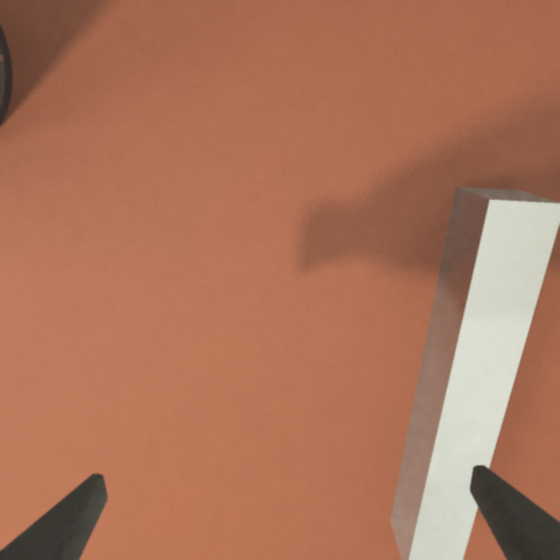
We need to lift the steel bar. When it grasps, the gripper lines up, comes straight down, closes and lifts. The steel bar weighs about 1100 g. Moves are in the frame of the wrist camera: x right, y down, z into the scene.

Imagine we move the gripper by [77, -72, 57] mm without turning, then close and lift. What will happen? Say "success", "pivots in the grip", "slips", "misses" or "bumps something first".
pivots in the grip

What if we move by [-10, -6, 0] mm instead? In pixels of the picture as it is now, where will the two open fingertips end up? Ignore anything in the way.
[66, 459] and [431, 451]

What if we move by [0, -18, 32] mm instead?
[146, 381] and [425, 374]

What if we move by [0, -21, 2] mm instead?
[108, 399] and [468, 391]
